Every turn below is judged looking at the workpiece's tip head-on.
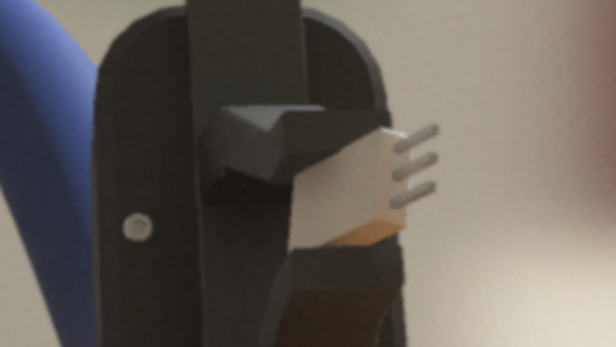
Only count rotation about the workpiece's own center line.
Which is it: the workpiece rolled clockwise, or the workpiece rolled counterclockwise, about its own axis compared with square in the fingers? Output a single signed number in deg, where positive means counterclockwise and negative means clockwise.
-10

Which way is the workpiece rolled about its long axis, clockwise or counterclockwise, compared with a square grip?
clockwise
